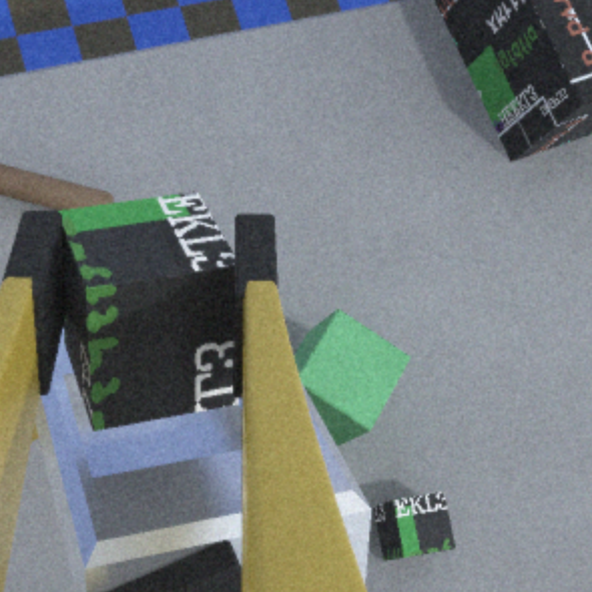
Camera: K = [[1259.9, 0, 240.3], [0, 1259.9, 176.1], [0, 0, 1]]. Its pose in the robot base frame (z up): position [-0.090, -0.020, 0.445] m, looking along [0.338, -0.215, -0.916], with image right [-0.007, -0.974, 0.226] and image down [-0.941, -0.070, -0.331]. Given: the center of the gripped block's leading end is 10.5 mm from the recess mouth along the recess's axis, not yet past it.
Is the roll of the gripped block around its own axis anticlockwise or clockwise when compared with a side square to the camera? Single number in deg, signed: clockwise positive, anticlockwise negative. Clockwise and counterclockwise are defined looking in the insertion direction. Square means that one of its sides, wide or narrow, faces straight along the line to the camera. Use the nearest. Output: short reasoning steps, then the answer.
Across its leading end, its midline runs from [78, 386] to [217, 362]
Square to the camera, that would run from [76, 376] to [220, 371]
So it's rolled about 13° anticlockwise
Answer: -13

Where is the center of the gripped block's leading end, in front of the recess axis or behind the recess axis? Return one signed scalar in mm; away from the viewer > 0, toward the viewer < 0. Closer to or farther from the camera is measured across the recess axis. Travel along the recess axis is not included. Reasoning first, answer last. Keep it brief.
Leading end at [148, 374], recess at [157, 409]
Gap along the axis ≈ 10.5 mm
Pushed straight in, it lands at [150, 435]
Its miss has a component of 25.5 px toward the viewer
Scale that way ≈ 4.58 px/mm
Offset = 25.5 / 4.58 = 5.6 mm
Answer: -5.6

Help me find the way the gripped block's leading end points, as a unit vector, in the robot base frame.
[-0.67, -0.15, -0.73]

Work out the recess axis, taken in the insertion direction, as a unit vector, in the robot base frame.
[-0.67, -0.15, -0.73]

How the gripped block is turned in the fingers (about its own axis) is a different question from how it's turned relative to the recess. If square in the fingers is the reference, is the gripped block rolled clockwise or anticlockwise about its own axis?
Anticlockwise

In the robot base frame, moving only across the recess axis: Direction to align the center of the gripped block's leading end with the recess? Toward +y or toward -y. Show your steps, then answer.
Move to the right ≈ 1.0 mm, along [0.04, -0.99, 0.17]
Move away from the viewer ≈ 5.6 mm, along [0.75, -0.08, -0.66]
y: 1.0 × -0.99 + 5.6 × -0.08 = -1.4 mm
Answer: -y

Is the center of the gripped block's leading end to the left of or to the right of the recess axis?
Left

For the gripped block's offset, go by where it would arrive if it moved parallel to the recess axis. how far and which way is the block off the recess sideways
1.0 mm left

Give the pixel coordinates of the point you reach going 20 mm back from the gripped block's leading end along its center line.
[145, 248]

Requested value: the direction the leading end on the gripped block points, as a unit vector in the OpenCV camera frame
[-0.02, 0.88, 0.48]

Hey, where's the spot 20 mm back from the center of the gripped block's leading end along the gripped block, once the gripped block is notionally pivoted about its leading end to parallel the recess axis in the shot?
[145, 248]
